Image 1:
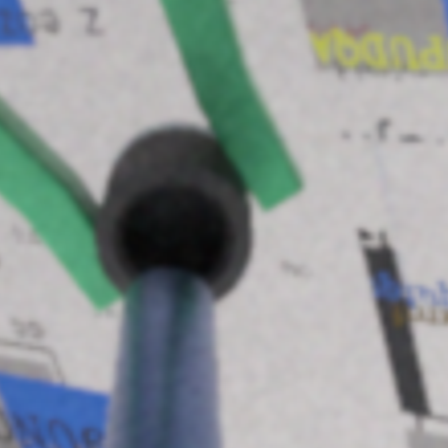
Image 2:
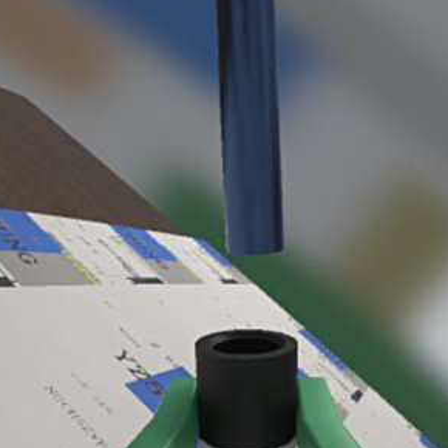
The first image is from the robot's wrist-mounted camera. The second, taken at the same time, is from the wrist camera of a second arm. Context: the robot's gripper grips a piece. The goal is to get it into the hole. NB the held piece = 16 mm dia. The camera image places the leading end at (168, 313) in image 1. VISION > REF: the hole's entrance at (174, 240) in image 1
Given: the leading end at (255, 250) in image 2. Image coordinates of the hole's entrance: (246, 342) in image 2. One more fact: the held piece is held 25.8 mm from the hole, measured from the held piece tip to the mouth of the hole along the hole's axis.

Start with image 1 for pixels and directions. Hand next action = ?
Swing the piece's back end 2 degrees away from the viewer, pivoting on its leading end. Shift the piece 5 mm toward the viewer. Then push it straight in.
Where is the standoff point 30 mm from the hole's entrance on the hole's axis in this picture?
(169, 296)
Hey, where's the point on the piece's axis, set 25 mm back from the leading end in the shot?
(166, 364)
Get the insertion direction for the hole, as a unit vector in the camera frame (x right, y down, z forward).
[0.00, -0.41, 0.91]
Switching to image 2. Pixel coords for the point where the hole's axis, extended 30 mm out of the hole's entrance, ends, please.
(245, 236)
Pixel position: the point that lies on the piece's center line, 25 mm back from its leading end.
(251, 160)
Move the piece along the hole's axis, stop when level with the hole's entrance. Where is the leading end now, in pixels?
(256, 338)
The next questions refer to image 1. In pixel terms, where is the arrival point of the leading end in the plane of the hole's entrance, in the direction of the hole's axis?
(172, 264)
